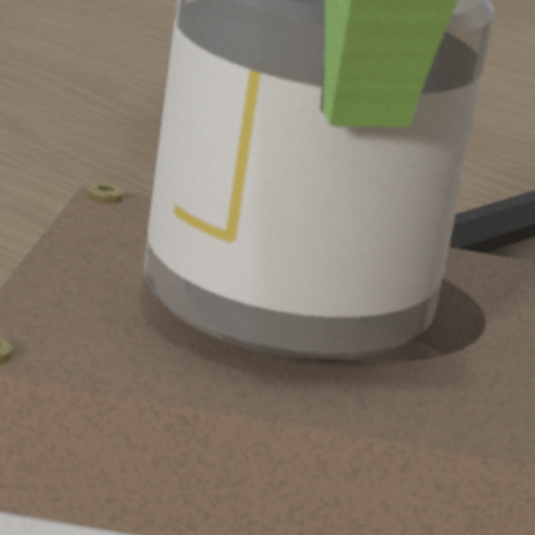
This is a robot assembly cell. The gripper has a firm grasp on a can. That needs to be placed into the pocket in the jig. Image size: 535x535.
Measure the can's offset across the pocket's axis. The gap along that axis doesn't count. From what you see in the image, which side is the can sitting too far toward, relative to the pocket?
The left
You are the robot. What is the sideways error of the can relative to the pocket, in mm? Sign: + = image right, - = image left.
-7.6 mm
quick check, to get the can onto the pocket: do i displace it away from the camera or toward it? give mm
away from the camera, 17.4 mm
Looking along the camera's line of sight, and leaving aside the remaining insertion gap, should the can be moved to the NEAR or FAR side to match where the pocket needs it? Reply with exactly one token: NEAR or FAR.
FAR
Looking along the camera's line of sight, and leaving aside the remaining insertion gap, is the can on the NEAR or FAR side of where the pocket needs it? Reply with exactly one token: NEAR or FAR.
NEAR
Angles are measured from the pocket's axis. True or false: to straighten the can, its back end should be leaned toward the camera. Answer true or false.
false
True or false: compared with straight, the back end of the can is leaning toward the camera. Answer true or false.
true
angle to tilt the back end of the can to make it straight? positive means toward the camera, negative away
-3°
